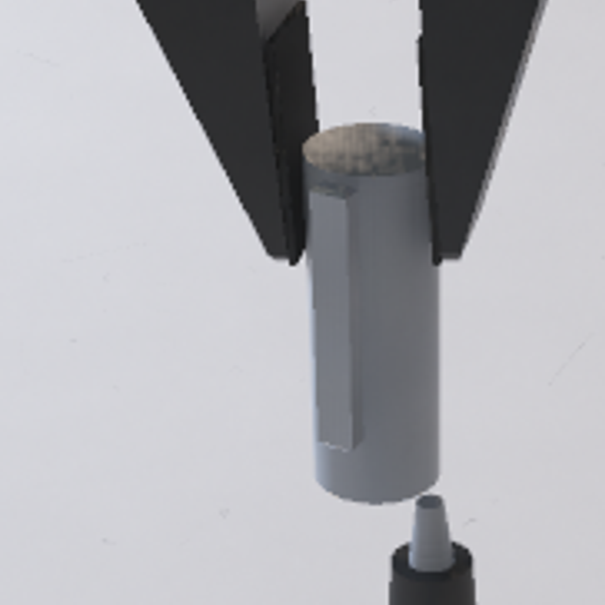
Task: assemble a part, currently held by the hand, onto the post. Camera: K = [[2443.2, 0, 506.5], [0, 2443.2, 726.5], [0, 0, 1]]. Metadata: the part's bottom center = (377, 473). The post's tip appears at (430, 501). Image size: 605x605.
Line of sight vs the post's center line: 59 deg
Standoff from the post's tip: 4.2 mm
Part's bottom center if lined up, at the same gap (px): (429, 469)
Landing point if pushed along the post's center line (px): (378, 505)
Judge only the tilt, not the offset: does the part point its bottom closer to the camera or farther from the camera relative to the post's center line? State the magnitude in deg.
0 deg
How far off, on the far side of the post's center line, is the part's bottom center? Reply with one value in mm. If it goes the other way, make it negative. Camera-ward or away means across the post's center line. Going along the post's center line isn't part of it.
-0.7
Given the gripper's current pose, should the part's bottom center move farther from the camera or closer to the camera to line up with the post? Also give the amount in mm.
0.7 mm farther
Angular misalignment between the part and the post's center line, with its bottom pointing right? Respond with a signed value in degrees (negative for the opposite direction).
-1
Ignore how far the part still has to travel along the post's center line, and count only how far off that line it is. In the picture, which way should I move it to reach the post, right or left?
right
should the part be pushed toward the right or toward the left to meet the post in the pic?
toward the right
